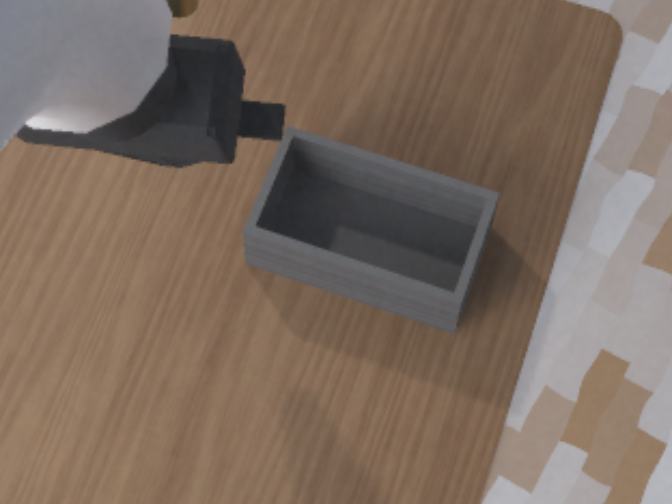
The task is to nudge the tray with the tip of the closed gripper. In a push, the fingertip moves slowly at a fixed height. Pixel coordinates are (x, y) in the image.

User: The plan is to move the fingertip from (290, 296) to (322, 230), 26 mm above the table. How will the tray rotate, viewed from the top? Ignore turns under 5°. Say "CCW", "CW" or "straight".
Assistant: CW
